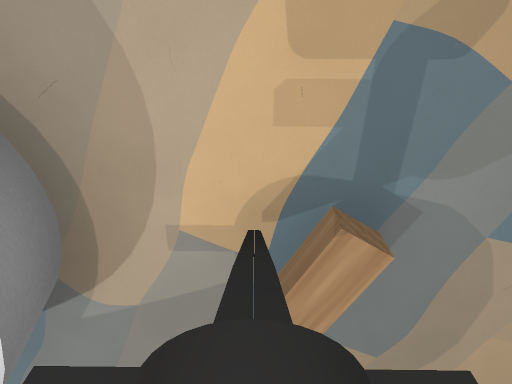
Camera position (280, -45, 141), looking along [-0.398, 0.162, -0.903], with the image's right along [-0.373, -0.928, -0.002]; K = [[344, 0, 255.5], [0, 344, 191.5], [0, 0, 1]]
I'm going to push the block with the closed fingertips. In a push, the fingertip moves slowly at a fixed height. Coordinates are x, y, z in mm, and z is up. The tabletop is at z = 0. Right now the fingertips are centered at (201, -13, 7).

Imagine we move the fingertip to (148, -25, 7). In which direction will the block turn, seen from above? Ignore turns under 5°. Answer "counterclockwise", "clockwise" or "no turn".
counterclockwise
